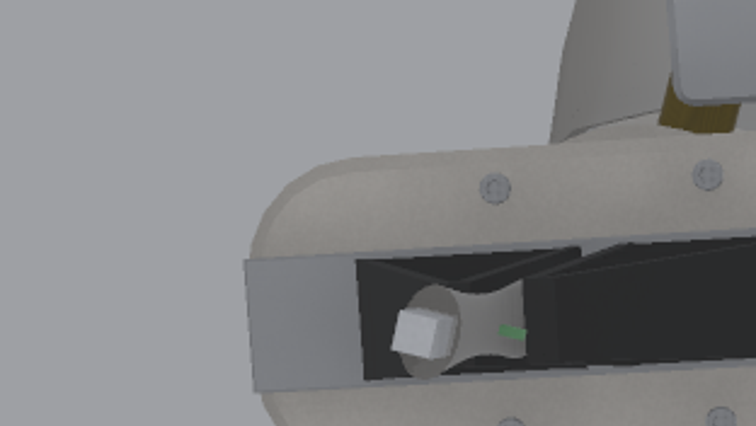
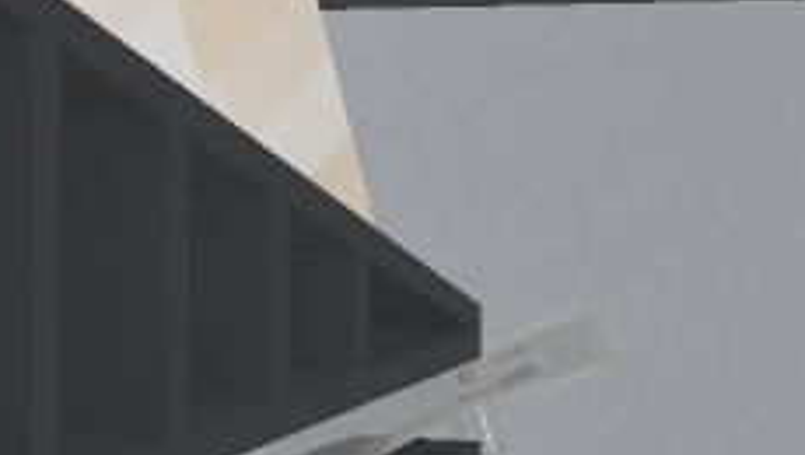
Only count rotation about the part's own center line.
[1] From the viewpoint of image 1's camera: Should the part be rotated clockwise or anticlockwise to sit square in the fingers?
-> anticlockwise
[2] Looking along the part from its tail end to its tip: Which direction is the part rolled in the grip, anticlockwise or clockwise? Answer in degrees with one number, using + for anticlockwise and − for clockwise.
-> 17
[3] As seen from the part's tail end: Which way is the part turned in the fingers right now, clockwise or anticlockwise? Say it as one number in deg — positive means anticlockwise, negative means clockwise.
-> 17
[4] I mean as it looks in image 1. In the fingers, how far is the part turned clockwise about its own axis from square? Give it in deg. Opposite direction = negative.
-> 17
